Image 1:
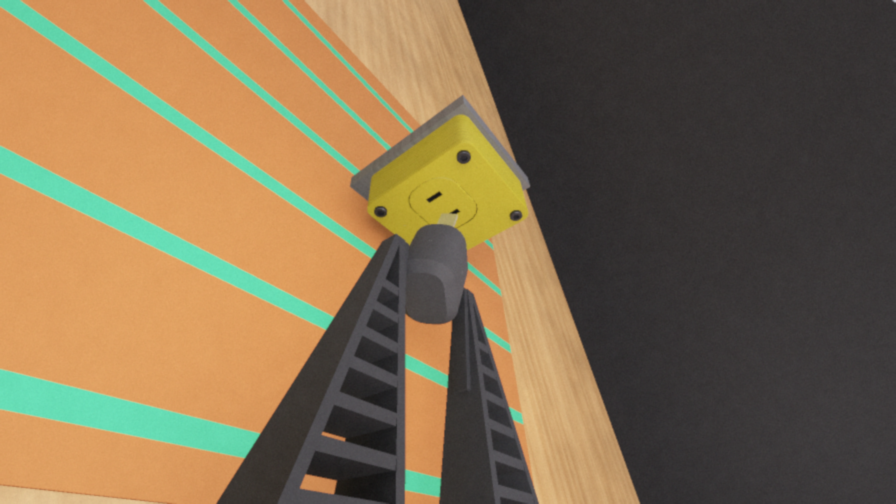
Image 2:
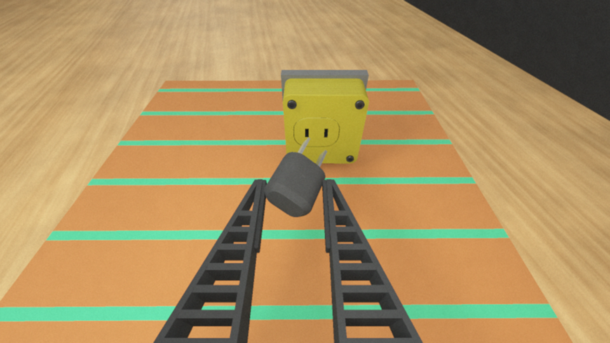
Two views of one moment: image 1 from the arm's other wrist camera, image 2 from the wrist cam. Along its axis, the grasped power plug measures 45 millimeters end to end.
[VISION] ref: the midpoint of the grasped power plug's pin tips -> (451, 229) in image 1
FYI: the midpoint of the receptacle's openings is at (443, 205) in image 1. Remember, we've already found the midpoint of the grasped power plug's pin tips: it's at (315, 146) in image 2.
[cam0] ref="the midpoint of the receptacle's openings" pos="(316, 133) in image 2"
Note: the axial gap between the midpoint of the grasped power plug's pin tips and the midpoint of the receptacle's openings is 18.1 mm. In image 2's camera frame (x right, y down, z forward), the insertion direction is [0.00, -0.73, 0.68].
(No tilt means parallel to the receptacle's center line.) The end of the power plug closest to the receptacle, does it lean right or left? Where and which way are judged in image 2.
It leans right.
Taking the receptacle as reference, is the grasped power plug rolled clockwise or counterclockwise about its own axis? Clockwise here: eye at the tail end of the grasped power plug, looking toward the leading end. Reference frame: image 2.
Clockwise
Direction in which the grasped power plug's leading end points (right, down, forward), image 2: [0.36, -0.69, 0.62]
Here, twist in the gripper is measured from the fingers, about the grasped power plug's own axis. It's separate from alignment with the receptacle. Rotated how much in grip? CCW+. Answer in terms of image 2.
-31°
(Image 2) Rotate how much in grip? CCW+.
+31°
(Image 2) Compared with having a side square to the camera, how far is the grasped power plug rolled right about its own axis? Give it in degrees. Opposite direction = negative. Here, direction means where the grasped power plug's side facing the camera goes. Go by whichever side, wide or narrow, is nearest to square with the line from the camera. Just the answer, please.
13
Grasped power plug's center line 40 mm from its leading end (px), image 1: (428, 289)
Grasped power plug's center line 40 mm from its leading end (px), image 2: (288, 196)
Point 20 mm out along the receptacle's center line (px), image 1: (445, 238)
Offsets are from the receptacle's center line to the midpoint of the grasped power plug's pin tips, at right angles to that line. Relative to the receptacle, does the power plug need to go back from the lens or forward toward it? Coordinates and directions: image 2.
Back from the lens, 4.1 mm.
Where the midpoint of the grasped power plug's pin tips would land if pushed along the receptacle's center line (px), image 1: (448, 199)
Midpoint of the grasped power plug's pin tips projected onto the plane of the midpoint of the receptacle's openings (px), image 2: (314, 128)
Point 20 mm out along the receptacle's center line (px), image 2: (317, 153)
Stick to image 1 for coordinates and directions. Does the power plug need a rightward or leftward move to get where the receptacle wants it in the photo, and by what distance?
Leftward, 2.6 mm
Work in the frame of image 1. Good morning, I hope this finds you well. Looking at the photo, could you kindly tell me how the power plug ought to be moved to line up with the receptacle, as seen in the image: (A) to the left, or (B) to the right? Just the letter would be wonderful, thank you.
A
